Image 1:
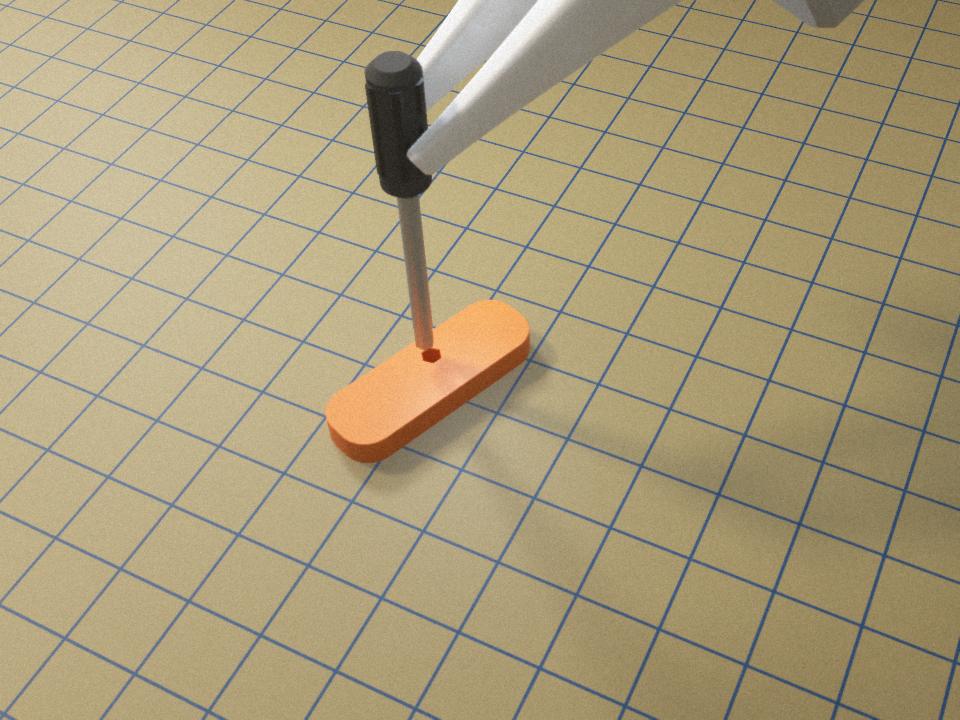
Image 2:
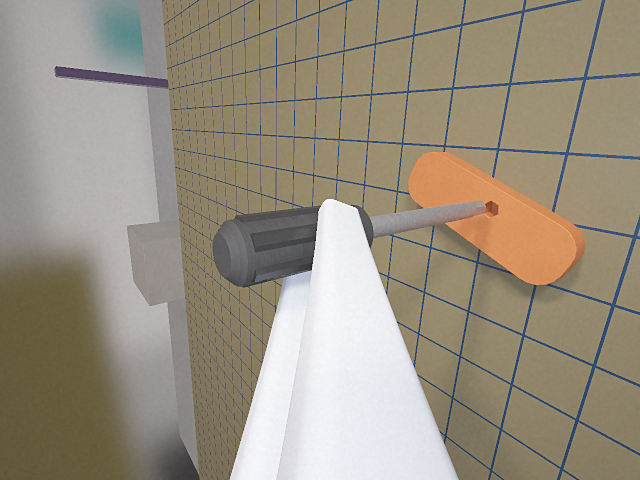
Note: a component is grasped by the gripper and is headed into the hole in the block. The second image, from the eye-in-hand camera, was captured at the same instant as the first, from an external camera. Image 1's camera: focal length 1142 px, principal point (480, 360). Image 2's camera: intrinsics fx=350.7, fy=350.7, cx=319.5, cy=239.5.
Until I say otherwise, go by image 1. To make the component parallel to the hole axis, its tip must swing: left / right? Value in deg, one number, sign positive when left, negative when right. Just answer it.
0.0
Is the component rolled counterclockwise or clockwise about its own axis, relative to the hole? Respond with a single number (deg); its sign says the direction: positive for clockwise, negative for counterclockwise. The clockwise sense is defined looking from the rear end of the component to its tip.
13.9
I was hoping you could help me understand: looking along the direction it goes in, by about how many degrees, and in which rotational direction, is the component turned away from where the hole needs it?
13.9° clockwise
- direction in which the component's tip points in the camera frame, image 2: [0.78, -0.15, 0.60]
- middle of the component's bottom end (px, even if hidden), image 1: (424, 344)
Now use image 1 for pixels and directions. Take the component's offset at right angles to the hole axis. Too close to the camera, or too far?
Too close.
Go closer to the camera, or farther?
Farther.
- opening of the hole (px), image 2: (490, 209)
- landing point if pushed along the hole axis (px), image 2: (487, 206)
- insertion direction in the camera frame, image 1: [0.04, 0.66, 0.75]
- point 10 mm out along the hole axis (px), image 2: (479, 211)
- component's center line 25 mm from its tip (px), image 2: (449, 213)
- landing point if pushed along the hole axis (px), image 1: (426, 357)
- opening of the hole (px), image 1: (431, 355)
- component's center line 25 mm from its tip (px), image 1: (419, 298)
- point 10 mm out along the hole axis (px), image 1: (429, 337)
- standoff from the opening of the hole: 7.7 mm
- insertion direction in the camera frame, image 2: [0.78, -0.15, 0.60]
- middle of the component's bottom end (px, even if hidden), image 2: (479, 207)
